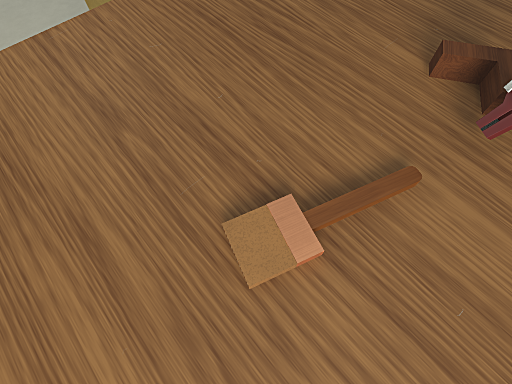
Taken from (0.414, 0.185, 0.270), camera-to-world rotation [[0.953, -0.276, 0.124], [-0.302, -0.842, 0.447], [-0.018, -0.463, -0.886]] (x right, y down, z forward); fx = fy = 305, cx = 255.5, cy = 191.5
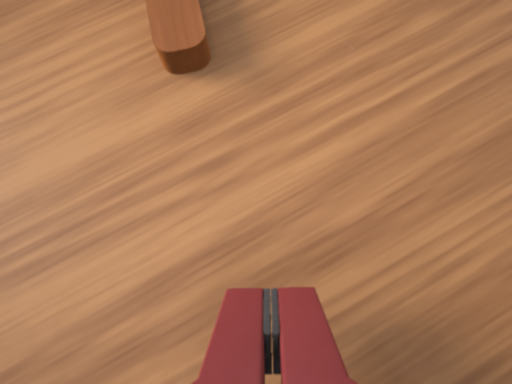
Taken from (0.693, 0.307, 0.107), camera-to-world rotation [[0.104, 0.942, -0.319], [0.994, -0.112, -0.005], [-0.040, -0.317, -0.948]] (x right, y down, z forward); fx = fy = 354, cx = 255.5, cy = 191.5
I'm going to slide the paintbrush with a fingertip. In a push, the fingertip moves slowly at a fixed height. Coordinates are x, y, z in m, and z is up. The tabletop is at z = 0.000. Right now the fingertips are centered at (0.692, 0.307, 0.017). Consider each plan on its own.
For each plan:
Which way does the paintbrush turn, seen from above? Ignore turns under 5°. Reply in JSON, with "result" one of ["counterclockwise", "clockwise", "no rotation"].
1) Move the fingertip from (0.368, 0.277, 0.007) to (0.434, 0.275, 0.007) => {"result": "no rotation"}
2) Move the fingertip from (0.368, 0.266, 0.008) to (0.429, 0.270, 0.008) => {"result": "no rotation"}
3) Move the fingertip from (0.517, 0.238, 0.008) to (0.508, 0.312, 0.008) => {"result": "counterclockwise"}
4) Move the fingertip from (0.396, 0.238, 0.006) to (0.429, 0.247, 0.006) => {"result": "no rotation"}
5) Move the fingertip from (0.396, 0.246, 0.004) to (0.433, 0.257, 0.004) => {"result": "no rotation"}
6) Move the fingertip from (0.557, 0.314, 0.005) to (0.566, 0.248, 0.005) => {"result": "clockwise"}
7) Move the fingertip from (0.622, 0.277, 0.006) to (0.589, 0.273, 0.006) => {"result": "no rotation"}
